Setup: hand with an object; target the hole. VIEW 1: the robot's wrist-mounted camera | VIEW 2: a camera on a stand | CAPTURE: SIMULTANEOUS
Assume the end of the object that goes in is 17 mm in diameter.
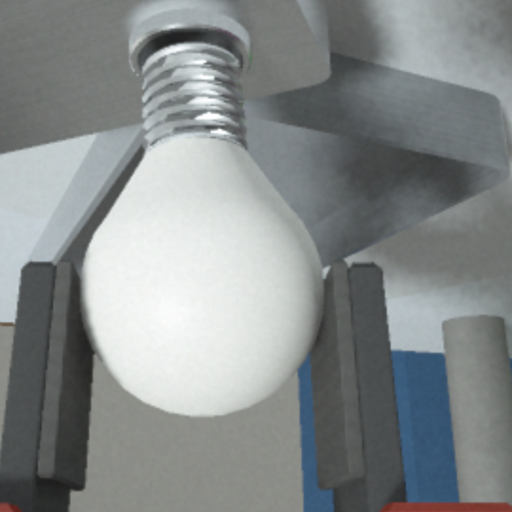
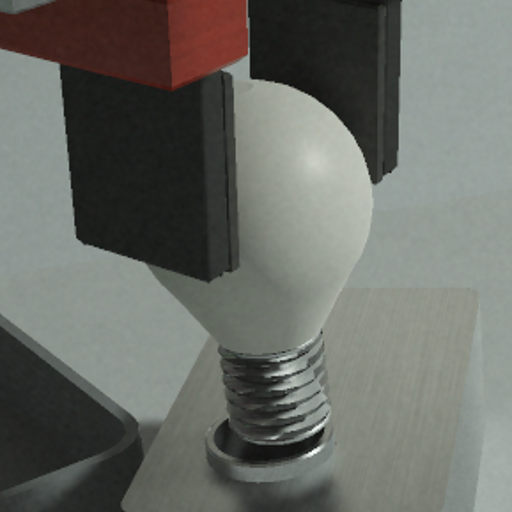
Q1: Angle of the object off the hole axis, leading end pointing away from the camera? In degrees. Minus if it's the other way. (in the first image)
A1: +1
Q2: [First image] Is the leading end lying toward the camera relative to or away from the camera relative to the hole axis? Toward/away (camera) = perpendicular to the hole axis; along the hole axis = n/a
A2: Toward
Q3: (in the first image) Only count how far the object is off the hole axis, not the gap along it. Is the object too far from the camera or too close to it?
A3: Too close to the camera, by 3.0 mm.
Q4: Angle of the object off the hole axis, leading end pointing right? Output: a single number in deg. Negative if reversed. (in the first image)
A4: -3
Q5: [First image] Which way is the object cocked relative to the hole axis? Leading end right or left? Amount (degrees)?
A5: Left, 3°
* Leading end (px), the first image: (191, 70)
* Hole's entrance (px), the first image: (190, 63)
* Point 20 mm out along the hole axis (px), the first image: (189, 169)
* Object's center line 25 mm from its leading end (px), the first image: (198, 209)
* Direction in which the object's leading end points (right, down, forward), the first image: [-0.05, -0.95, 0.31]
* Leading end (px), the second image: (281, 419)
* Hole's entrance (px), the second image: (269, 432)
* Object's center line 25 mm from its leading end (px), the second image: (262, 282)
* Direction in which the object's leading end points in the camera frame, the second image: [0.07, 0.86, 0.50]
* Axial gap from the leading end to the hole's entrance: 3.3 mm
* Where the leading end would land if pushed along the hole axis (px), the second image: (283, 436)
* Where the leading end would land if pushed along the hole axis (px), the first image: (191, 53)
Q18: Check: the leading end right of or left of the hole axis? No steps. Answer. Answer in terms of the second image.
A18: Right
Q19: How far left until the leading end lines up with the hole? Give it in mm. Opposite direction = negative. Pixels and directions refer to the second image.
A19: +2.2
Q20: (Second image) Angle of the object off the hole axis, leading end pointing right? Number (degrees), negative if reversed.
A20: +1
